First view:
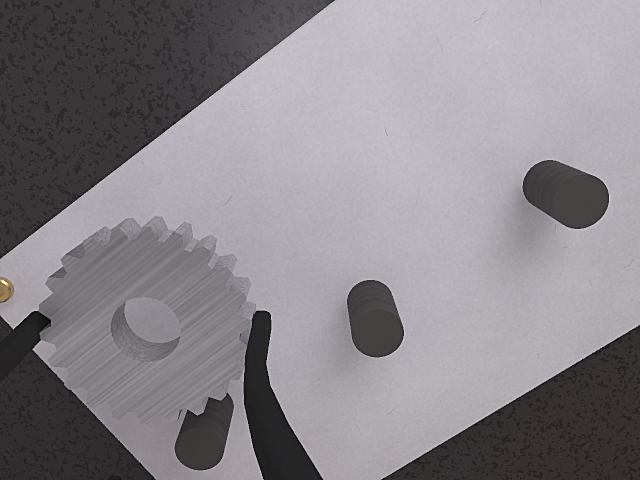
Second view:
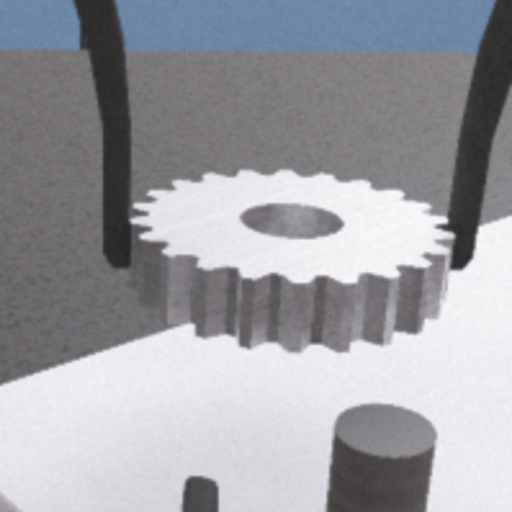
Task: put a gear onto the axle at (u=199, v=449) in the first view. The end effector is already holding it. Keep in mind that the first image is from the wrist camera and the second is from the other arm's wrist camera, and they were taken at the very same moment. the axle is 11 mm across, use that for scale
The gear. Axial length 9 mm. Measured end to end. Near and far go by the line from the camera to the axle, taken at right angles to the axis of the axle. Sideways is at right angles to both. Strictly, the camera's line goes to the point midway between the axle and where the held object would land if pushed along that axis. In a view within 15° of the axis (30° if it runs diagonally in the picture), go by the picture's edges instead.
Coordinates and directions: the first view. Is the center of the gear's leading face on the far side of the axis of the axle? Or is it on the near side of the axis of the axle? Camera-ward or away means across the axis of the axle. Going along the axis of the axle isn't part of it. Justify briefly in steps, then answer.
The first view: leading end at [157, 313], axle at [199, 449]
The second view: leading end at [287, 284], axle at [385, 429]
Let g be the gap along the axis, d the offset away from the first view's camera, and s the offset to the right in the first view
s ≈ -19.4 mm
In the first view it looks -23.4 mm out along the axis: 0.6 g + 0.8 d + 0.09 s = -23.4
In the second view it looks 16.9 mm out along the axis: 0.86 g - 0.51 d - 0.08 s = 16.9
Solving: g = 1.2 mm, d = -28.0 mm
Answer: Near side
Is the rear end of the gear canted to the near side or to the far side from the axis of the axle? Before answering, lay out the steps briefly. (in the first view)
Leading end at [157, 313]
10 mm back along its center line: [144, 332]
If it were straight, that would be at [144, 334]
The difference has a component of 1.4 px to the near side
At about 4.74 px/mm, that's 1.4 / 4.74 = 0.3 mm
Its rear end leans asin(0.3 / 10) = 2° that way, so its leading end points to the far side
Answer: Near side
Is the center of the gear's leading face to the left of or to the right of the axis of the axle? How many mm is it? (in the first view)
Left, 19.4 mm
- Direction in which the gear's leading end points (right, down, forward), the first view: [0.00, -0.26, 0.97]
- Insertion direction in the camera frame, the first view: [0.00, -0.29, 0.96]
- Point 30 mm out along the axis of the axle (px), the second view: [419, 160]
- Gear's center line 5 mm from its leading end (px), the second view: [290, 248]
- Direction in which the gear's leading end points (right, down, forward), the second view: [-0.05, 0.90, 0.43]
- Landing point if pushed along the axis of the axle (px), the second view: [286, 293]
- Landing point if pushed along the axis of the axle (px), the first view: [158, 310]
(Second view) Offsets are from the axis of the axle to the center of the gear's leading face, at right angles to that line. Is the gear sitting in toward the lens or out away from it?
out
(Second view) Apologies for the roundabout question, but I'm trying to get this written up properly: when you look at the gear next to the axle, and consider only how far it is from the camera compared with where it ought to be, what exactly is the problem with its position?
It's too far from the camera
